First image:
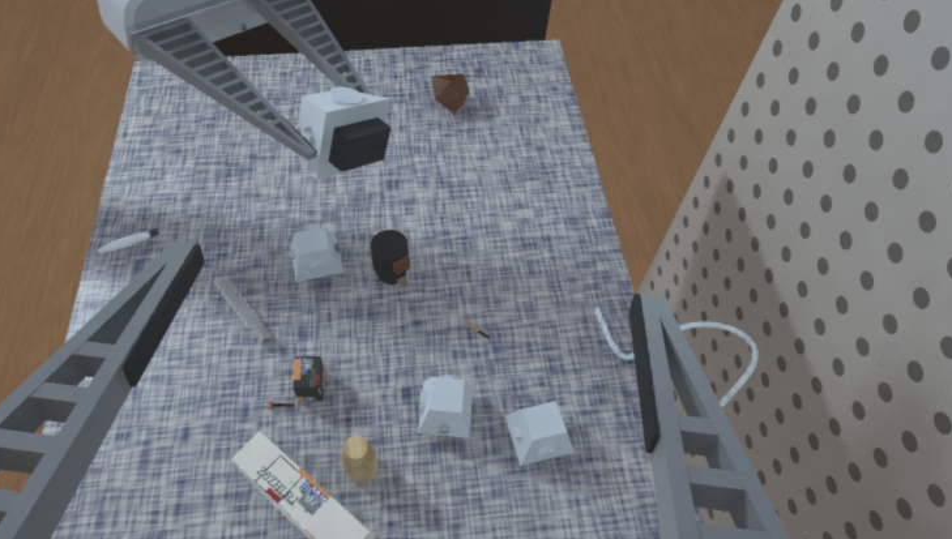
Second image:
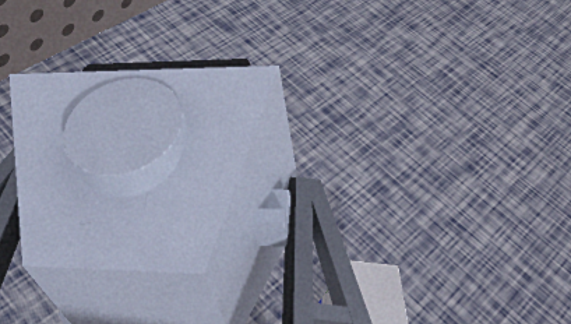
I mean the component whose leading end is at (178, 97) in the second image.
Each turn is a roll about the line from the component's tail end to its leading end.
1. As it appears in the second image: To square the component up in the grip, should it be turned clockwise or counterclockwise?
clockwise
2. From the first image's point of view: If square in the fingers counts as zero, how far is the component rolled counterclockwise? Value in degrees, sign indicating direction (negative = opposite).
-13
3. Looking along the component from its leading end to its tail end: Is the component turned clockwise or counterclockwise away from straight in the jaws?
clockwise
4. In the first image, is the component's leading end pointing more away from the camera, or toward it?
toward
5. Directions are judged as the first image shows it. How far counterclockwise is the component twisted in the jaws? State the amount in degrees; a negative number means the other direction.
-13
